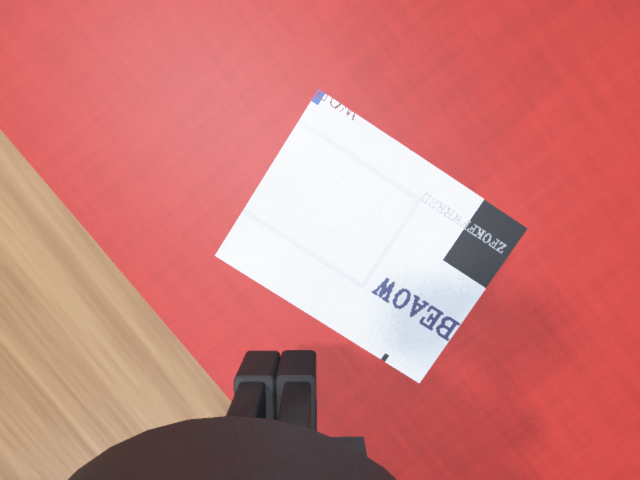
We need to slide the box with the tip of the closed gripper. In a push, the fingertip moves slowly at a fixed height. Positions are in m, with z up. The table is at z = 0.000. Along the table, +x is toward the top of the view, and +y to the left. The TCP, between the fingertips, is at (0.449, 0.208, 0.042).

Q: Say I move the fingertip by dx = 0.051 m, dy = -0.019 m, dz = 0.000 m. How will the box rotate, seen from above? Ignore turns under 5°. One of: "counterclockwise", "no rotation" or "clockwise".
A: clockwise

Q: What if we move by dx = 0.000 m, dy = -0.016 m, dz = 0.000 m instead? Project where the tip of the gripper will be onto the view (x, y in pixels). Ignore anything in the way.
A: (332, 389)
